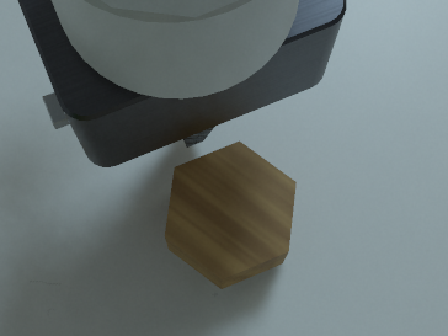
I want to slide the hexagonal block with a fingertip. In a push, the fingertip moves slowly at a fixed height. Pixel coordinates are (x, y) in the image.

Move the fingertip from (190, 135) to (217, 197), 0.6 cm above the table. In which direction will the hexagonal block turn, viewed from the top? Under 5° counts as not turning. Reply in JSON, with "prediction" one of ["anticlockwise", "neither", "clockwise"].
{"prediction": "neither"}

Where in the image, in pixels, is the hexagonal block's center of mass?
(230, 217)

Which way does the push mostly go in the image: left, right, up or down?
down
